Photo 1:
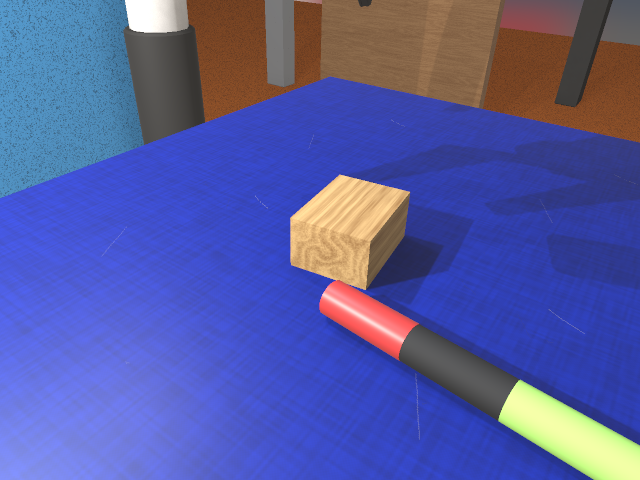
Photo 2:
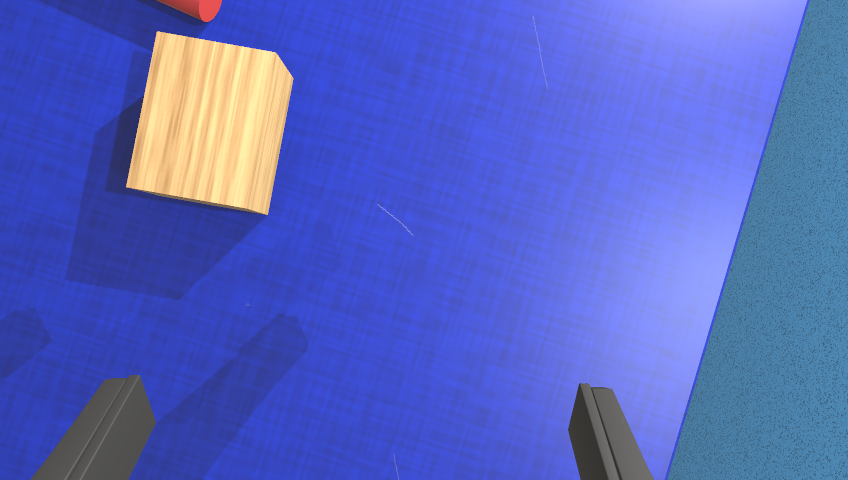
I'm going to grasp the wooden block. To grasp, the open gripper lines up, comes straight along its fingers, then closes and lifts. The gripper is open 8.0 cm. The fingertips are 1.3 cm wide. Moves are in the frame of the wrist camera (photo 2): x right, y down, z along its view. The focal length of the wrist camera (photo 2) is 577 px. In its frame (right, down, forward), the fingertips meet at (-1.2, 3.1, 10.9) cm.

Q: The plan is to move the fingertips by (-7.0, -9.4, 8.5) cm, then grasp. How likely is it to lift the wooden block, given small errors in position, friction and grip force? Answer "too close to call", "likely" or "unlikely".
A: likely
